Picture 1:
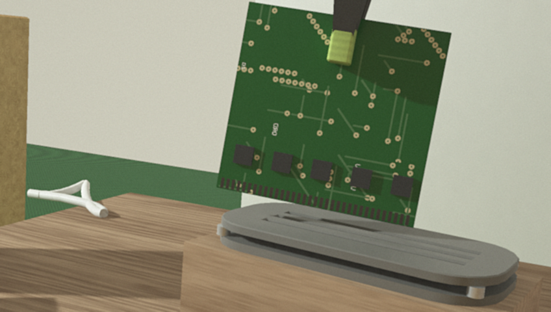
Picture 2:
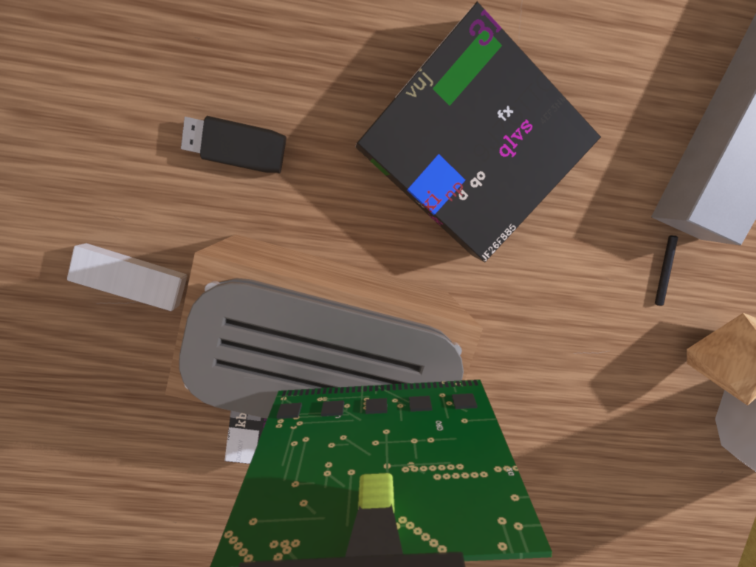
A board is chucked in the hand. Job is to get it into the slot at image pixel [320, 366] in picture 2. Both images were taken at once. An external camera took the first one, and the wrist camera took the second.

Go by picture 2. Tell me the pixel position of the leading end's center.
(378, 386)
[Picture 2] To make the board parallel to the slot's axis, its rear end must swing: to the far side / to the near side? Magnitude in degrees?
Near side, 6 degrees
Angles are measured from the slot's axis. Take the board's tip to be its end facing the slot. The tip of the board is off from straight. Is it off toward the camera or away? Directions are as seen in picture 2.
toward
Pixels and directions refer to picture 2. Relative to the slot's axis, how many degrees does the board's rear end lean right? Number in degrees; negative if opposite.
-5
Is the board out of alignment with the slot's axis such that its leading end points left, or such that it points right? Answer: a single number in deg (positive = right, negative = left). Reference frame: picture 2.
5
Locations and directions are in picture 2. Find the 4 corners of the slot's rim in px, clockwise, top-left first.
(222, 340), (414, 385), (412, 391), (220, 346)
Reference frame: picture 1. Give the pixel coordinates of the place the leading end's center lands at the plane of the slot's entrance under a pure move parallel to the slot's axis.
(311, 223)
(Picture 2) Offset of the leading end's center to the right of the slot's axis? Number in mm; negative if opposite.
20
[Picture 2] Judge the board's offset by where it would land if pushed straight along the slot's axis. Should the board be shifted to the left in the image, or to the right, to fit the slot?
It should be shifted to the left.
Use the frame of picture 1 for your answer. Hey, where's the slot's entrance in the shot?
(366, 235)
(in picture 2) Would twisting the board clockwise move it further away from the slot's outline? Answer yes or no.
No
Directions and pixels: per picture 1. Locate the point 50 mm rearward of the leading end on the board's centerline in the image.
(339, 65)
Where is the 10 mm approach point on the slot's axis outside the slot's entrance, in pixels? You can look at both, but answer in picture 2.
(318, 378)
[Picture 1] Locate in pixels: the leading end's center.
(312, 207)
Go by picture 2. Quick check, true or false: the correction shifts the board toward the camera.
True
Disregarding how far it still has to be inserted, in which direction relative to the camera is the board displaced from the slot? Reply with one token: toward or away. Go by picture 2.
away
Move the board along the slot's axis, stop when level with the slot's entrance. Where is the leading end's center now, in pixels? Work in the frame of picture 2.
(377, 379)
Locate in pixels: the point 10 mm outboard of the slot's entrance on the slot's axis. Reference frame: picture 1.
(369, 206)
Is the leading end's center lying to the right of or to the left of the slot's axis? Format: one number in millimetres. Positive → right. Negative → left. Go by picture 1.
-19
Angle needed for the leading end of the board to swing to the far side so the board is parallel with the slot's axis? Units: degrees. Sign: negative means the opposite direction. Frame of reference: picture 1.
6
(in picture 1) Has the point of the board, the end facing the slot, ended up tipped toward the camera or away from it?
Toward the camera
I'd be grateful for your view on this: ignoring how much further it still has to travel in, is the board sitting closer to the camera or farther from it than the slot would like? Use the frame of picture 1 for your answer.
farther
